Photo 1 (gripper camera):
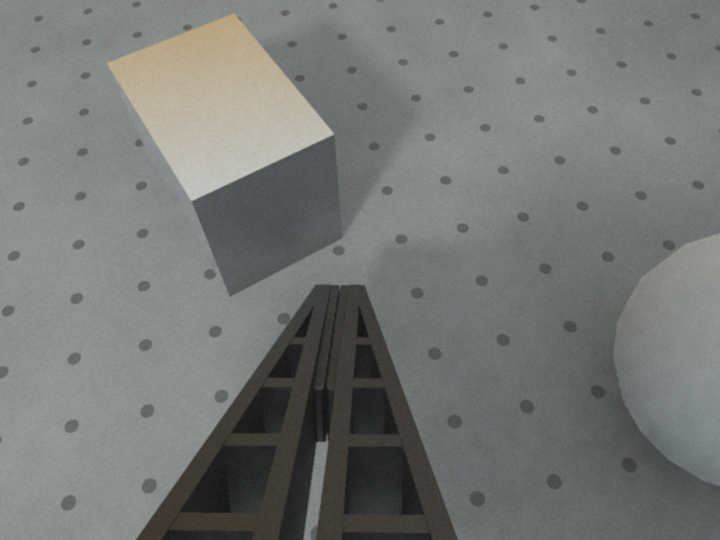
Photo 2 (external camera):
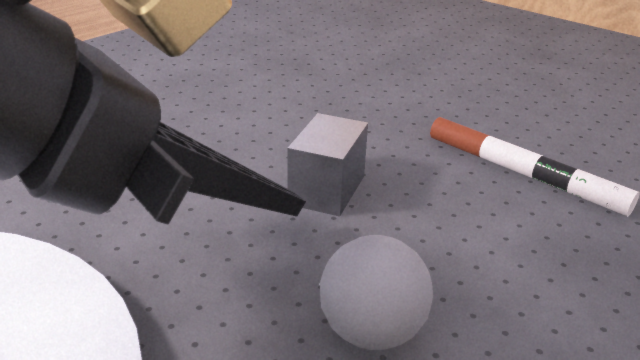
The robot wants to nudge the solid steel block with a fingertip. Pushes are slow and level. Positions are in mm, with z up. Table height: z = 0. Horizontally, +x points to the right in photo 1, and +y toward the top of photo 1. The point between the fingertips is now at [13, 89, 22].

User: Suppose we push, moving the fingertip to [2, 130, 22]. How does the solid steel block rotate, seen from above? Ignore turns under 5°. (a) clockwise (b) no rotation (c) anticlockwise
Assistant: c

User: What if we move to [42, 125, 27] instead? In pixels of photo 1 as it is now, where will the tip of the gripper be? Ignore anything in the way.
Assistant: [469, 159]

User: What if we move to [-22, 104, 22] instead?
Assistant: [187, 248]
